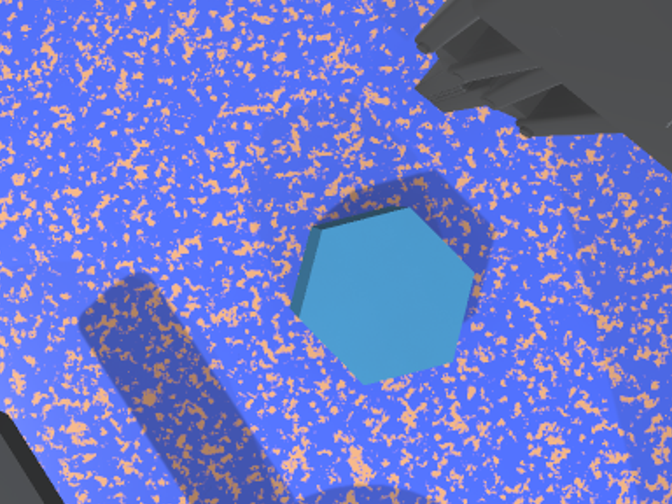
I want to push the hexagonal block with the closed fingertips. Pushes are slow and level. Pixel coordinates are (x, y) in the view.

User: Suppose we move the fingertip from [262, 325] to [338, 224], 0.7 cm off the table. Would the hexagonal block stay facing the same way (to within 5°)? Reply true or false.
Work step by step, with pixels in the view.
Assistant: In the view, it goes mostly up.
The center of mass is at [378, 291].
The push's line passes left of the center of mass.
Pushing up, left of the center of mass, turns it clockwise.
Answer: false
